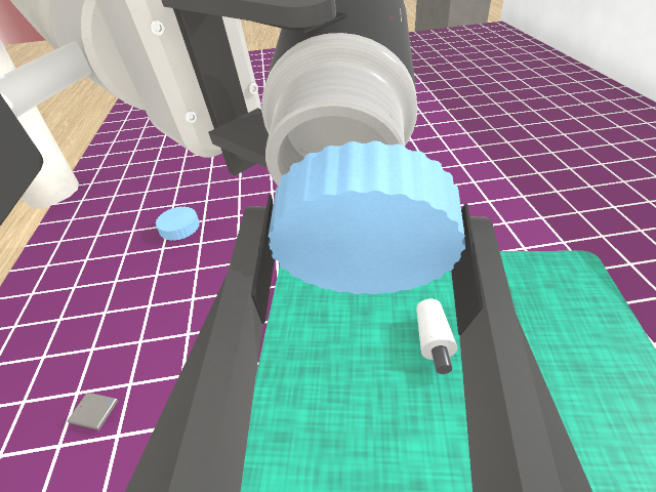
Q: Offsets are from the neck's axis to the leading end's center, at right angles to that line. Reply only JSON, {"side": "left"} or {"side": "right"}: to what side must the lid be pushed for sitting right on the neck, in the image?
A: {"side": "left"}

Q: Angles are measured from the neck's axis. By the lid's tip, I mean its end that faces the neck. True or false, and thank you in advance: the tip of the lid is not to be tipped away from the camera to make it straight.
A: False

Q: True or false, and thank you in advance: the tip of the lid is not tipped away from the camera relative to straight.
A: True

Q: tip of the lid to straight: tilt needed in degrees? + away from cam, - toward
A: +6°
